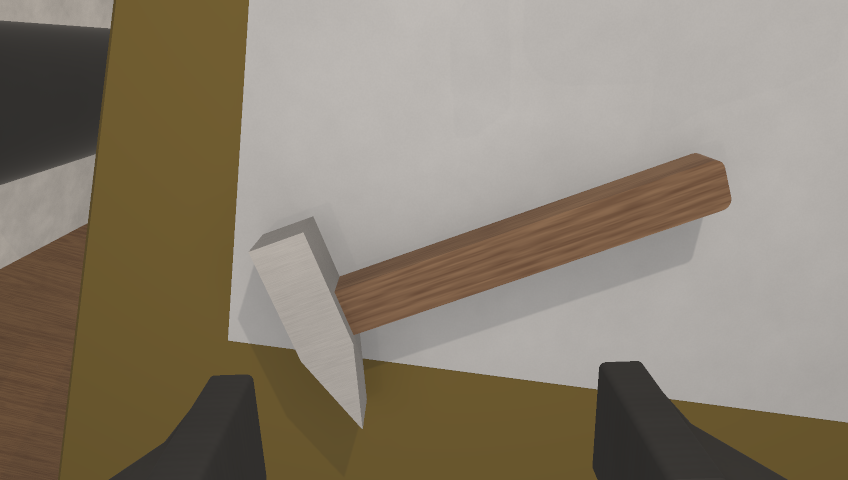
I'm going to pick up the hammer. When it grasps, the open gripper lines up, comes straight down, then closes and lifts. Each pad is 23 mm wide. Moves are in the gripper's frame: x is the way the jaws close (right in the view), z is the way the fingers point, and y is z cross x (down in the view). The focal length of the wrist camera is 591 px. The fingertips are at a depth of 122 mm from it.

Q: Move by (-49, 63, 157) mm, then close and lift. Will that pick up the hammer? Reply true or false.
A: true

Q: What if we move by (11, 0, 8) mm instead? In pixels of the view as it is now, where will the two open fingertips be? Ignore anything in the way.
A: (321, 405) and (636, 394)

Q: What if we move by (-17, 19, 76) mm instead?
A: (272, 341) and (476, 334)
